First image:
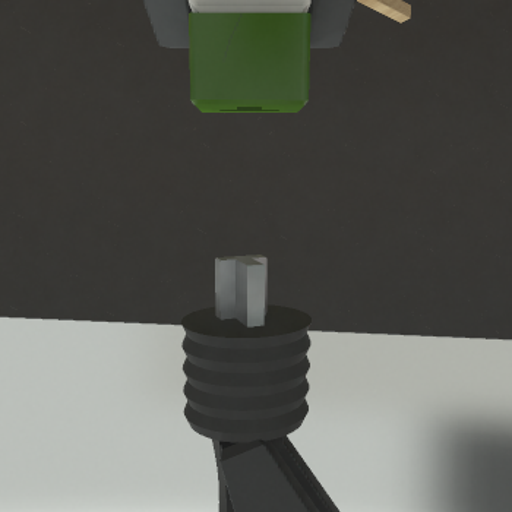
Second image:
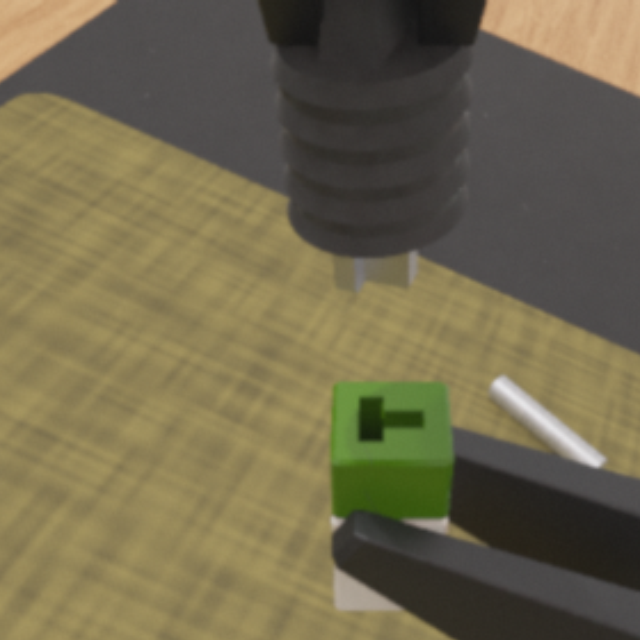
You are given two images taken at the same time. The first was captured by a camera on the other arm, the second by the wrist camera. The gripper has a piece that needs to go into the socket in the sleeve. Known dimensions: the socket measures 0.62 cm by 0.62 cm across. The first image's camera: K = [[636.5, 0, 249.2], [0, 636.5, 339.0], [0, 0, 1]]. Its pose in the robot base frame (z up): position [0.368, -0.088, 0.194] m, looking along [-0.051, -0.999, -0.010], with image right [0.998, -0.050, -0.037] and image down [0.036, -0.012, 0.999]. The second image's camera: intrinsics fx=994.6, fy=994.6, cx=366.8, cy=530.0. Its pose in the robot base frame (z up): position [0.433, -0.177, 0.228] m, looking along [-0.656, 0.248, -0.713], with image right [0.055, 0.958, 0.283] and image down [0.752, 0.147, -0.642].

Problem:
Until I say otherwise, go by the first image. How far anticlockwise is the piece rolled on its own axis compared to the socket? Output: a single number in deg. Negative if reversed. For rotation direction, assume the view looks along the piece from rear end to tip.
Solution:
-20.5
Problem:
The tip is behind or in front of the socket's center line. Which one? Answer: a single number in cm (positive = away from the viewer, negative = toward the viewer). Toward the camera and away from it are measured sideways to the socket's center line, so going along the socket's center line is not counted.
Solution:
0.13
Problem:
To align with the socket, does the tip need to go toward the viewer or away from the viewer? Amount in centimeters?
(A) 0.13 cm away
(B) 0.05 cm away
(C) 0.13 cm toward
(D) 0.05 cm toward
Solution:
C
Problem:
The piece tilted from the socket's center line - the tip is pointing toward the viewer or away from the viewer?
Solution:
toward
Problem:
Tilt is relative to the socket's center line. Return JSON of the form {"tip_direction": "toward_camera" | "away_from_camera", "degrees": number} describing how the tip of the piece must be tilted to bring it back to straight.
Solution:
{"tip_direction": "away_from_camera", "degrees": 2.5}
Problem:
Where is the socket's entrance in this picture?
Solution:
[249, 109]
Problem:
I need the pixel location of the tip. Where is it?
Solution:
[247, 260]
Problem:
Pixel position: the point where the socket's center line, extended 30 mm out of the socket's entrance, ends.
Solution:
[248, 384]
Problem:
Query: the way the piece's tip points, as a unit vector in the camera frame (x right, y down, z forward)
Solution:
[0.00, -0.95, -0.31]
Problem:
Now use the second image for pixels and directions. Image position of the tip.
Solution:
[380, 276]
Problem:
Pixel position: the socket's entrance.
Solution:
[391, 419]
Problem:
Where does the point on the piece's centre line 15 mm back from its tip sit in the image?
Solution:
[374, 97]
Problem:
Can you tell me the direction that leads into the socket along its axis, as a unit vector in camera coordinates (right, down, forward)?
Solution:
[0.00, 0.64, 0.77]
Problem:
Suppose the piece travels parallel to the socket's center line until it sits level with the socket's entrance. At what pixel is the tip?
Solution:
[377, 417]
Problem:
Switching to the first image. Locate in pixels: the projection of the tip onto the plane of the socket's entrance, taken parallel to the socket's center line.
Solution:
[247, 110]
